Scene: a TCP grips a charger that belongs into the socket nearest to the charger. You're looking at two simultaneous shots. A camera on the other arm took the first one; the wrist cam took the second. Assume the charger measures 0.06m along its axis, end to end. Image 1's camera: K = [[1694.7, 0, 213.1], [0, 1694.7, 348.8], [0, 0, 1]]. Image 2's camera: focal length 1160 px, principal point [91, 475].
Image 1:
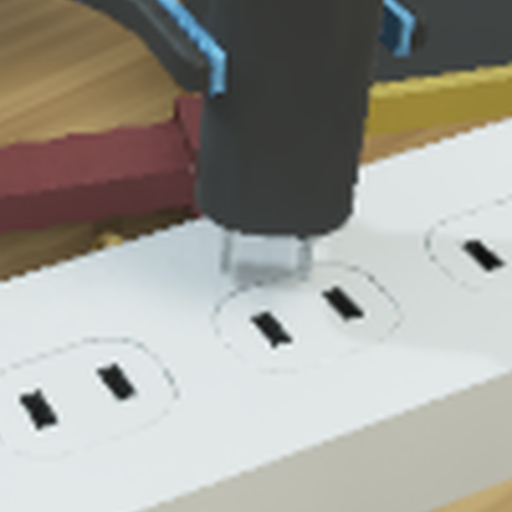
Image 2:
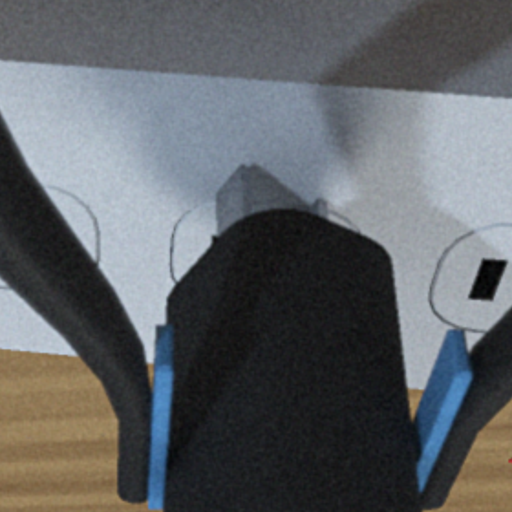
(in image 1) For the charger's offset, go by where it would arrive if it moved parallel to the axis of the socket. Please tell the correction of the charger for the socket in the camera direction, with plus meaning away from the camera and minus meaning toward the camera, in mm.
-11.6 mm

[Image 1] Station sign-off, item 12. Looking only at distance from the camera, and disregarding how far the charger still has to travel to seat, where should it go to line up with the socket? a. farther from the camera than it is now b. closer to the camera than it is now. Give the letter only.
b

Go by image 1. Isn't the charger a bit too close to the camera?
No

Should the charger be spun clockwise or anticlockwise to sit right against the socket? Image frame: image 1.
anticlockwise

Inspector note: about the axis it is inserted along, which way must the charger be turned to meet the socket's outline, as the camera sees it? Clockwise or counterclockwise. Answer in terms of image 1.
counterclockwise

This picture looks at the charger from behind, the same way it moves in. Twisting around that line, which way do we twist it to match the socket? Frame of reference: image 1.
Counterclockwise.

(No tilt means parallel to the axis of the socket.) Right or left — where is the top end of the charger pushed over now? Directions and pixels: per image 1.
It is pushed over to the right.

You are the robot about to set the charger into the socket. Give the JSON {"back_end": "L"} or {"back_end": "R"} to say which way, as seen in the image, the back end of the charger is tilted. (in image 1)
{"back_end": "R"}

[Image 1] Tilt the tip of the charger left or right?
Right

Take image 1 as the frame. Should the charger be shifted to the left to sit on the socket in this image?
No

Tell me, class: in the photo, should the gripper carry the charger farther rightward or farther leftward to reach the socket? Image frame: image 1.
It should carry it farther rightward.

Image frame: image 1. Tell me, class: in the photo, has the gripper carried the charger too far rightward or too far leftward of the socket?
It has carried it too far leftward.

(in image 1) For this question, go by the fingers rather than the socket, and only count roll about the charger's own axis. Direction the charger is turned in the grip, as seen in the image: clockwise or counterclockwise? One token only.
clockwise

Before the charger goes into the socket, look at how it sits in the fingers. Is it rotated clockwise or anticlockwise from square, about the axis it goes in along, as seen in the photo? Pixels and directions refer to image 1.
It's rotated clockwise from square.
